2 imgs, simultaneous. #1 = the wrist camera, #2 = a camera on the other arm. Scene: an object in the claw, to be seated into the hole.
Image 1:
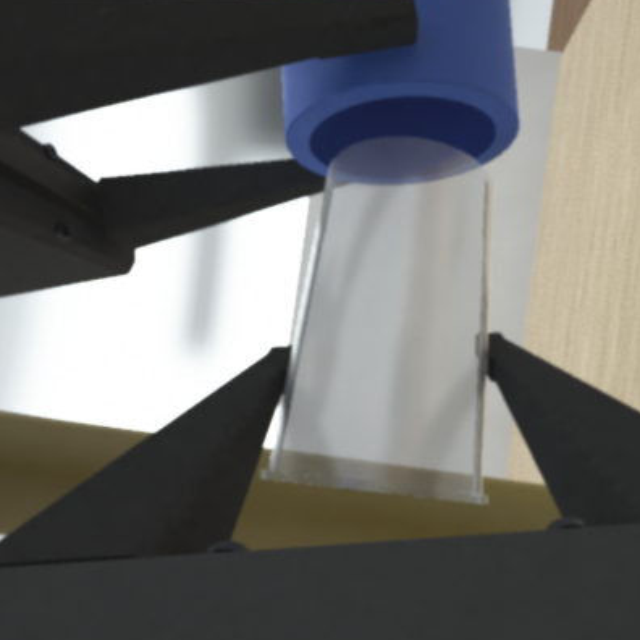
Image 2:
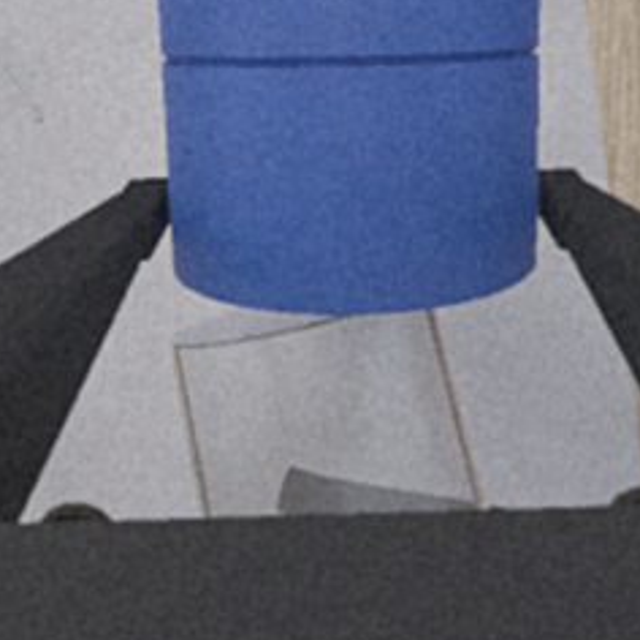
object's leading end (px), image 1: (410, 189)
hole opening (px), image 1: (402, 144)
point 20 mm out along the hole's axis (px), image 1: (407, 217)
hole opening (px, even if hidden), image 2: (355, 258)
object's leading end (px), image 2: (299, 306)
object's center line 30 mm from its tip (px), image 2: (336, 473)
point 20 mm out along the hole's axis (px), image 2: (358, 369)
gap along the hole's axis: 8.8 mm
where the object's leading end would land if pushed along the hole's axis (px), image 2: (297, 257)
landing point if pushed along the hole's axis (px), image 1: (408, 159)
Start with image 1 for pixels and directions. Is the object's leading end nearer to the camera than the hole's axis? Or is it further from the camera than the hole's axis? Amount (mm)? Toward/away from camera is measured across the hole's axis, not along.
further, 10.2 mm
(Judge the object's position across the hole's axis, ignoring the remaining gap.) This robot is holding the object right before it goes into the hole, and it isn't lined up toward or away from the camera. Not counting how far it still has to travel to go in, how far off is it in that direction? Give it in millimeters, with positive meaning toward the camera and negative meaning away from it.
-10.2 mm
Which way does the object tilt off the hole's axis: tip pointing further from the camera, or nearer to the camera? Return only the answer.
further
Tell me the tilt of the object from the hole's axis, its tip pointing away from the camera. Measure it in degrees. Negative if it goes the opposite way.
12.2
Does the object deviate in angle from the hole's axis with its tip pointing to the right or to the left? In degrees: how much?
right, 9.3°
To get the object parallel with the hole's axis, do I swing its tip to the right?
no
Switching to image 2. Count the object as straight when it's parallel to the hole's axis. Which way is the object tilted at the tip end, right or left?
Left
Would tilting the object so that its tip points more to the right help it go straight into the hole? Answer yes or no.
yes
